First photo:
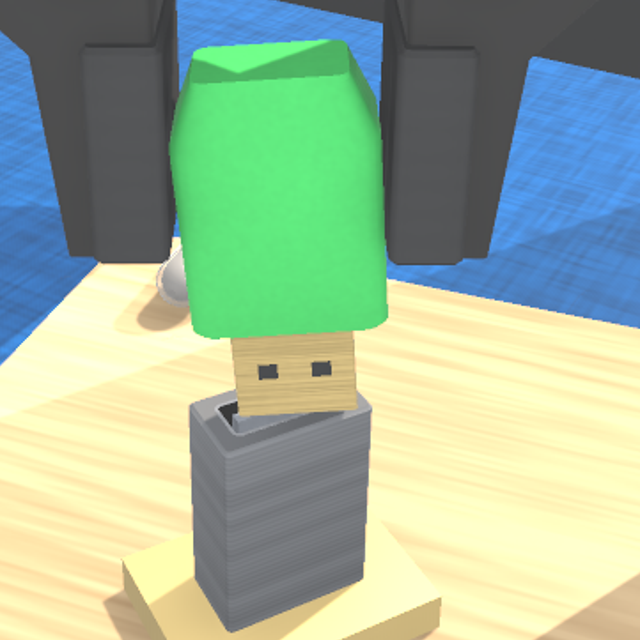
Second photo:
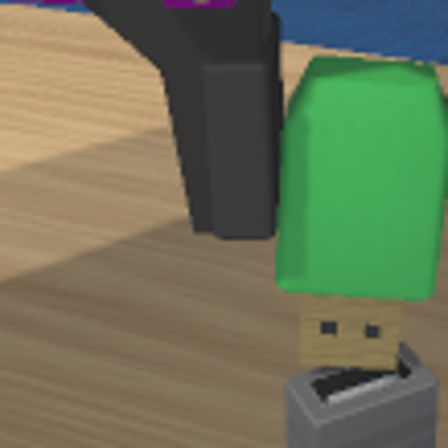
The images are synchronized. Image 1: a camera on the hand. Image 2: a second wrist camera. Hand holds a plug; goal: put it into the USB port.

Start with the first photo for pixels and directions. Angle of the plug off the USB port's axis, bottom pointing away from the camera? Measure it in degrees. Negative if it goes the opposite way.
+2

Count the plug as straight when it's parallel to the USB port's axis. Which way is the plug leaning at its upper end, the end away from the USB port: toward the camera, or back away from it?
Toward the camera

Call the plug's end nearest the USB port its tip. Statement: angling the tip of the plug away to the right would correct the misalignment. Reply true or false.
false

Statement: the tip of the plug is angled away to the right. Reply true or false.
true

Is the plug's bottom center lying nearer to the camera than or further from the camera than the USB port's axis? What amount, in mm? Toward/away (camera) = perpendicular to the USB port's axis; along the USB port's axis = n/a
nearer, 2 mm

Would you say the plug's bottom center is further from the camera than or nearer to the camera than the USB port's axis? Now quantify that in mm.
nearer, 2 mm

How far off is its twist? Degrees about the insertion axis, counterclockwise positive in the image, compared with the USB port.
-28
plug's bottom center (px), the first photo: [298, 400]
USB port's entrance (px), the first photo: [280, 403]
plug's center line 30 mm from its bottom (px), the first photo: [276, 143]
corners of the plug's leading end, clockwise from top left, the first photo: [240, 389], [355, 382], [358, 411], [238, 418]
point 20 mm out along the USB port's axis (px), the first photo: [281, 238]
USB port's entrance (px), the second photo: [361, 378]
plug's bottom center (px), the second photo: [347, 357]
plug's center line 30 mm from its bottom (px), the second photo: [367, 139]
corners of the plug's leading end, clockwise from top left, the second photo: [299, 343], [394, 349], [395, 371], [297, 365]
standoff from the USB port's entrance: 2 mm
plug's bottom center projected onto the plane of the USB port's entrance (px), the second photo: [347, 369]
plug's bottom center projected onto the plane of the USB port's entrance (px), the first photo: [298, 414]

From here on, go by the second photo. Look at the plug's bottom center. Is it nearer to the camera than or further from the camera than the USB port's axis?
further
